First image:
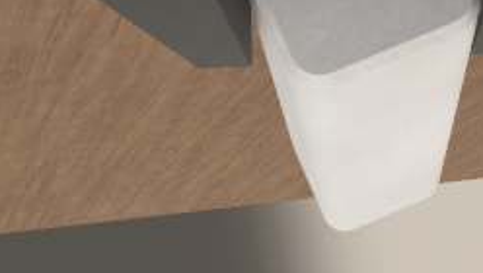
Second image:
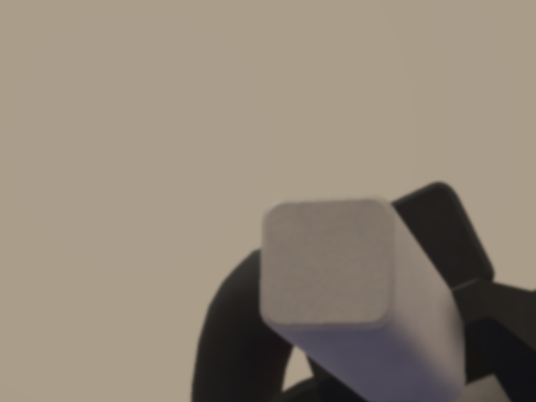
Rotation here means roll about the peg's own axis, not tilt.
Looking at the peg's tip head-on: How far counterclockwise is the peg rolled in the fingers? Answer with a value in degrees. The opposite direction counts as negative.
-21
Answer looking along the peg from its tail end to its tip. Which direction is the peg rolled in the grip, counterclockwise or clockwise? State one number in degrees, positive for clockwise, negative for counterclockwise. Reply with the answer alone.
-21
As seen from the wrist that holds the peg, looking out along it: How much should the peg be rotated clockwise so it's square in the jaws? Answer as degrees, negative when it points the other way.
21
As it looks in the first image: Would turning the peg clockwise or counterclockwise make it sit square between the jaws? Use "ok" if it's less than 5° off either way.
Clockwise
